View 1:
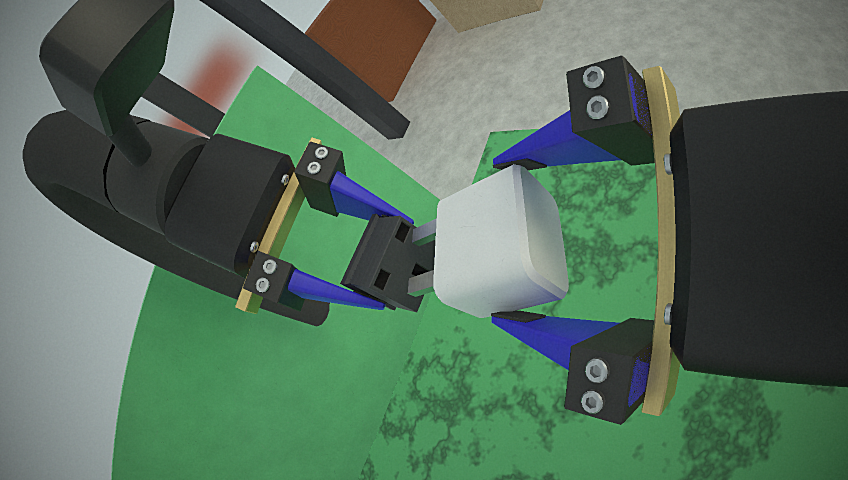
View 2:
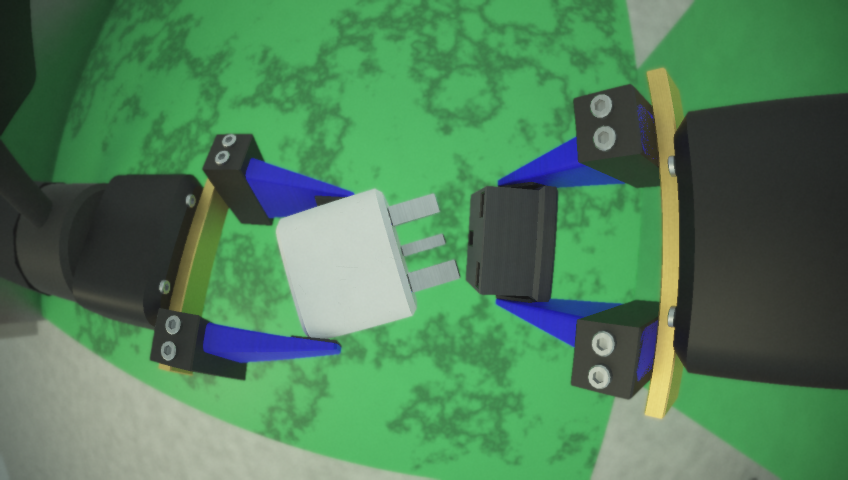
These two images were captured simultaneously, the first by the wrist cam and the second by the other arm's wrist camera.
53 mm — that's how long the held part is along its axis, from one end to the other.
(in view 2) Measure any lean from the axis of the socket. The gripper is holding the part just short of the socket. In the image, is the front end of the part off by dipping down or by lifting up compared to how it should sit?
up

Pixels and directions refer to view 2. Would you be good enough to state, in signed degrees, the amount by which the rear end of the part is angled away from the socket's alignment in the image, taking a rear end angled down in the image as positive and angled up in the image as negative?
+20°

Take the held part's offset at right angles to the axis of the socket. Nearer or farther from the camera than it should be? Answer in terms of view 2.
farther

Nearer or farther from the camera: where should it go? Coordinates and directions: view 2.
nearer
